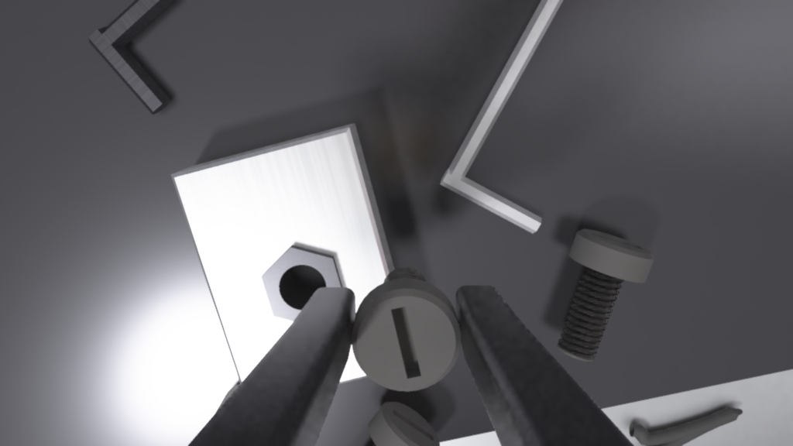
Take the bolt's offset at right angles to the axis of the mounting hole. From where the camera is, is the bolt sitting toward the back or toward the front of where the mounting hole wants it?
front

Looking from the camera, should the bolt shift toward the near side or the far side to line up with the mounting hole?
Far side

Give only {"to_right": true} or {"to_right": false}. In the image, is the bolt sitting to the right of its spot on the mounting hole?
{"to_right": true}

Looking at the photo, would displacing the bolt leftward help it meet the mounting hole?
Yes
